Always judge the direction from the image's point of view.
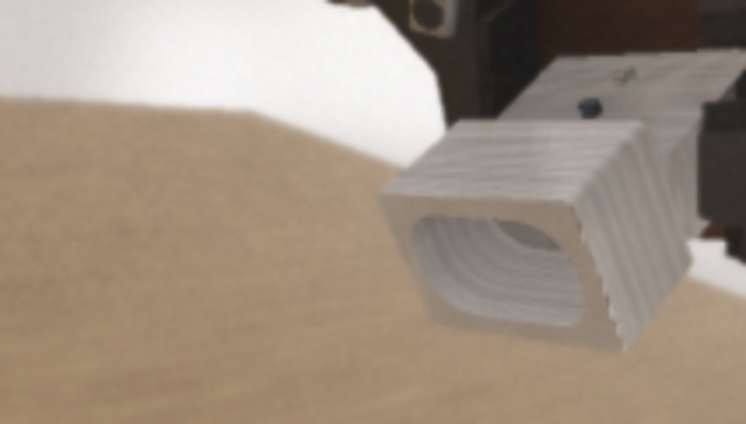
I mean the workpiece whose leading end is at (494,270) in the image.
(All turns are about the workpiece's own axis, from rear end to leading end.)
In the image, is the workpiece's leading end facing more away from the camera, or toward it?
Toward
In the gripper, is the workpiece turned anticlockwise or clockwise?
Anticlockwise
